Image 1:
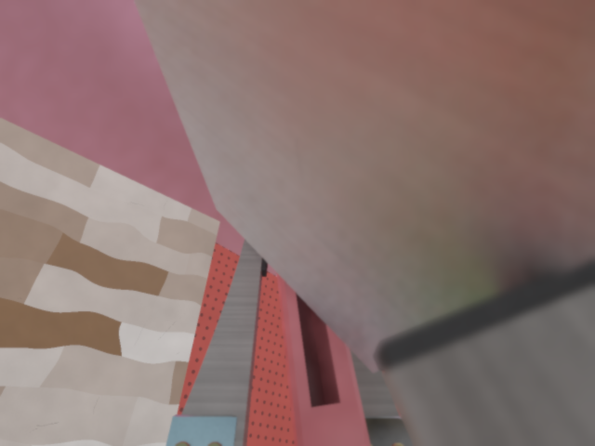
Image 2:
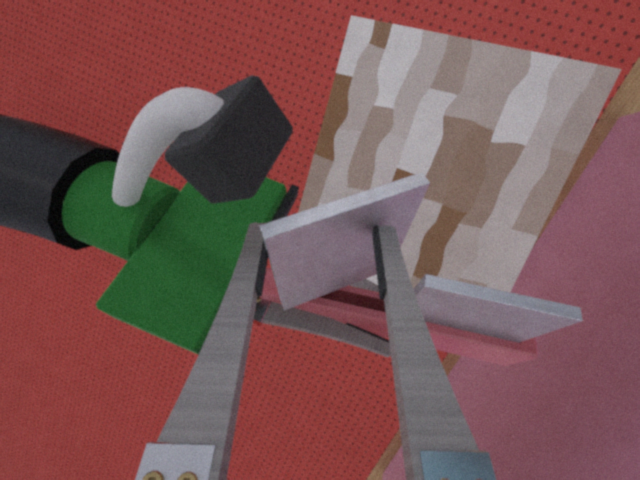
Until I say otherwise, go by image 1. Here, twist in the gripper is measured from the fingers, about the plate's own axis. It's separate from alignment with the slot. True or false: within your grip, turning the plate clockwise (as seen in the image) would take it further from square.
False
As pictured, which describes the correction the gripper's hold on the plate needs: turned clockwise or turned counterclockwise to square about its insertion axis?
It needs to be turned clockwise.
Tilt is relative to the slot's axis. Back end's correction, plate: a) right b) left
a
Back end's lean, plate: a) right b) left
b
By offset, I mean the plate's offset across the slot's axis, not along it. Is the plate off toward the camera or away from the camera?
toward the camera
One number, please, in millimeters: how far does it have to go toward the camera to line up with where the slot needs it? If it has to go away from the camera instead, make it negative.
-1.2 mm
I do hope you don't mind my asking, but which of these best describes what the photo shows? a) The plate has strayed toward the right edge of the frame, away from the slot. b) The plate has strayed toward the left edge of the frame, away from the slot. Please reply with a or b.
b
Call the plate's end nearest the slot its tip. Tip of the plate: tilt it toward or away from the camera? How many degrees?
Toward, 2°
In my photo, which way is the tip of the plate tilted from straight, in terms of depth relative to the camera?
Away from the camera
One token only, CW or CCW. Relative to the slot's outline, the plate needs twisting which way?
CW
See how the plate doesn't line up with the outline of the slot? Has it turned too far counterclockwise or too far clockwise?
counterclockwise
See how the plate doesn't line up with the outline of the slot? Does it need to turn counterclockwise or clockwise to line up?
clockwise
